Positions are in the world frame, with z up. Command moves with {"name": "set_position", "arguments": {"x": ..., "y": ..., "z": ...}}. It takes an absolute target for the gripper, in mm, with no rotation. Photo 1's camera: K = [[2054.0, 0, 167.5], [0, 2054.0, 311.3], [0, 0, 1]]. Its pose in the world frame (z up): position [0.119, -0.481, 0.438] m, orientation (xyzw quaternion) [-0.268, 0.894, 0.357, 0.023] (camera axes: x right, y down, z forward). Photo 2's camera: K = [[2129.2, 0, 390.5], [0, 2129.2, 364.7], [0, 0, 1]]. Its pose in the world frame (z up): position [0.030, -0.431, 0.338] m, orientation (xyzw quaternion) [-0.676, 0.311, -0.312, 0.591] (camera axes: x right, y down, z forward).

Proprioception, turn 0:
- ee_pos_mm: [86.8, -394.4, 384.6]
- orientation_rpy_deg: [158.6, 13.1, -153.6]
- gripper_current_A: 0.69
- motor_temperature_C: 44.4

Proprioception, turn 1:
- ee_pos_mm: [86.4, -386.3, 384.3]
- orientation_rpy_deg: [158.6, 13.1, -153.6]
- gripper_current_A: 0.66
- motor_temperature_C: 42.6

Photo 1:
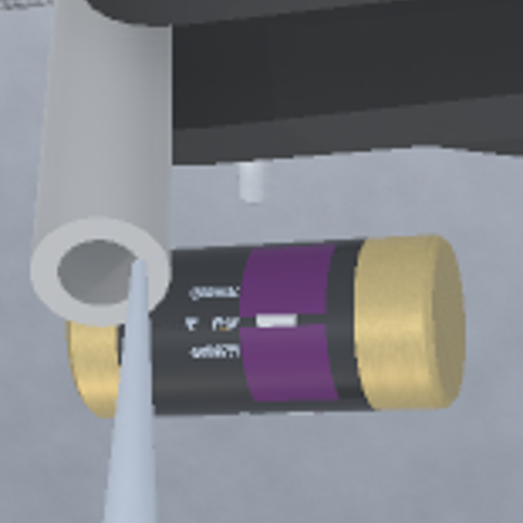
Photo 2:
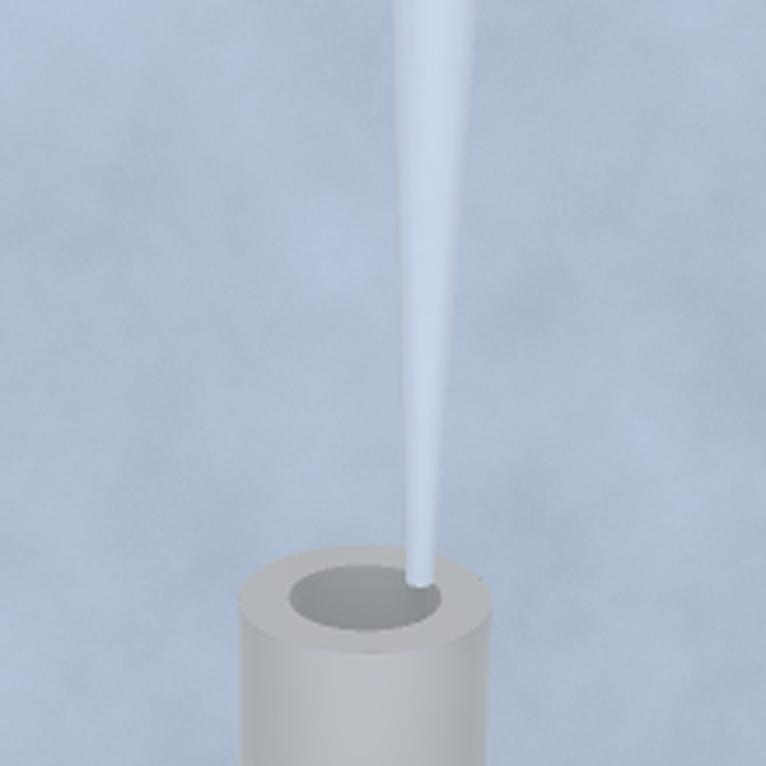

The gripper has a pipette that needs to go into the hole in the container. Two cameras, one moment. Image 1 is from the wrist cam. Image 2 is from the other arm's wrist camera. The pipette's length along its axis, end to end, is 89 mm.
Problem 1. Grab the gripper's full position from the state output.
[86.4, -386.3, 384.3]
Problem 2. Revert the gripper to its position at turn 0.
{"name": "set_position", "arguments": {"x": 86.8, "y": -394.4, "z": 384.6}}
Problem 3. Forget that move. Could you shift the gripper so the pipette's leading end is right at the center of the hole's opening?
{"name": "set_position", "arguments": {"x": 88.2, "y": -382.1, "z": 382.6}}
